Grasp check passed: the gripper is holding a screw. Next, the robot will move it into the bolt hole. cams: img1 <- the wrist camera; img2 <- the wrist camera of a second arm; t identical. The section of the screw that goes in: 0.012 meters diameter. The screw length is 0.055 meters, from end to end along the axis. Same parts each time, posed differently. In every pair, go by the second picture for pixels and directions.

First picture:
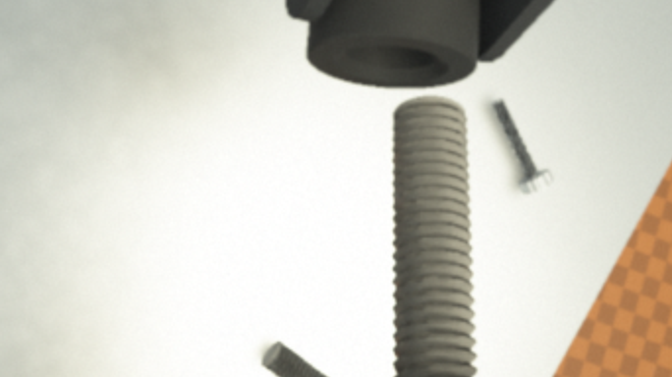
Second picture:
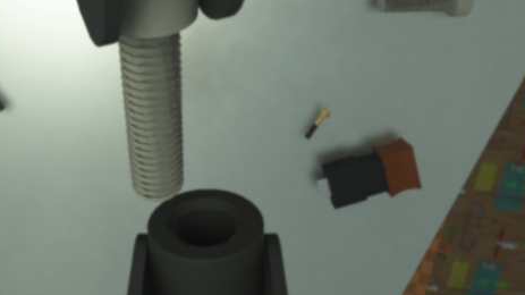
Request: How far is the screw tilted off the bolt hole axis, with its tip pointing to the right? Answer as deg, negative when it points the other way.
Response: -1

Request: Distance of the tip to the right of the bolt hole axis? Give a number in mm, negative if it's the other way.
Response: -9.9
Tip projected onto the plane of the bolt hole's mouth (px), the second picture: (158, 194)
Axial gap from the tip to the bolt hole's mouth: 3.0 mm

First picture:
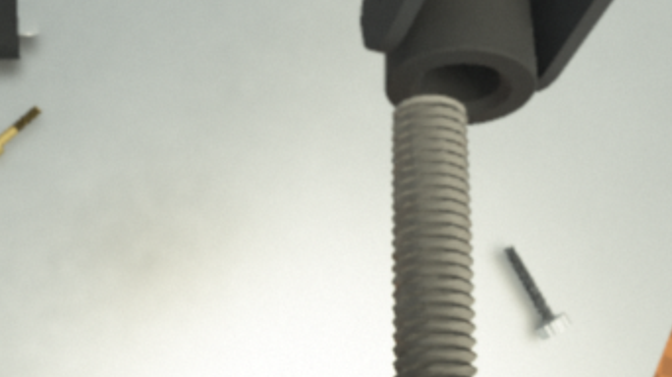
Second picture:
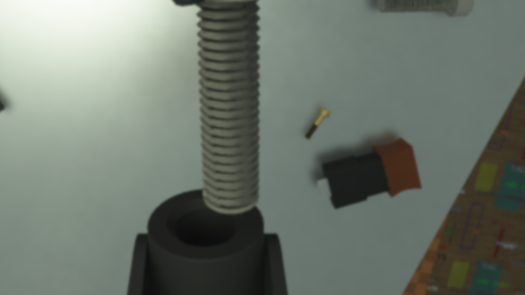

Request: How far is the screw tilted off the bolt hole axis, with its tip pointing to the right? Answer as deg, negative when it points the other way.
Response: 0

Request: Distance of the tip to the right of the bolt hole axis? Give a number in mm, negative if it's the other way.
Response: 5.5
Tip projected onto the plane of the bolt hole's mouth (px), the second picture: (231, 218)
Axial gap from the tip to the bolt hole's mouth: 5.0 mm
